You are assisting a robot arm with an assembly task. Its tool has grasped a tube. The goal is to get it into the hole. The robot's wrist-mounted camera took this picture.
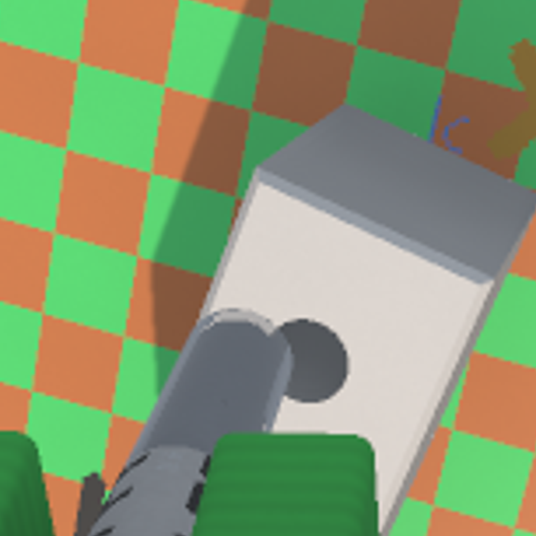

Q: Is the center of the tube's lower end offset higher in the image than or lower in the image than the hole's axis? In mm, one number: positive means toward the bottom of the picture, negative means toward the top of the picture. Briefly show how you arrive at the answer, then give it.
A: Tip at [240, 354], hole at [305, 361]
Gap along the axis ≈ 42.1 mm
Pushed straight in, it lands at [352, 236]
Its miss has a component of 126.8 px toward the top of the picture
Scale that way ≈ 8.8 px/mm
Offset = 126.8 / 8.8 = 14.4 mm
Answer: -14.4
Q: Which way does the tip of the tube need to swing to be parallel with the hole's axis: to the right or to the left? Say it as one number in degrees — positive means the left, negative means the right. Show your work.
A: Tip at [240, 354]
30 mm back along its center line: [173, 516]
If it were straight, that would be at [116, 485]
The difference has a component of 52.5 px to the right
At about 13.83 px/mm, that's 52.5 / 13.83 = 3.8 mm
Its tail end leans asin(3.8 / 30) = 7° that way, so its tip points to the left
Answer: -7
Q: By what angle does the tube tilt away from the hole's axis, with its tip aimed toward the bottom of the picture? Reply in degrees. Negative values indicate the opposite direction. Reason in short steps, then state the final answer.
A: Tip at [240, 354]
30 mm back along its center line: [173, 516]
If it were straight, that would be at [116, 485]
The difference has a component of 31.1 px toward the bottom of the picture
At about 13.29 px/mm, that's 31.1 / 13.29 = 2.3 mm
Its tail end leans asin(2.3 / 30) = 4° that way, so its tip points toward the top of the picture
Answer: -4
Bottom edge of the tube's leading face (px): [244, 398]
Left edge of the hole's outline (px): [263, 359]
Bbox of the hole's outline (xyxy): [263, 319, 348, 403]
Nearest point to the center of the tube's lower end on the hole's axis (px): [186, 506]
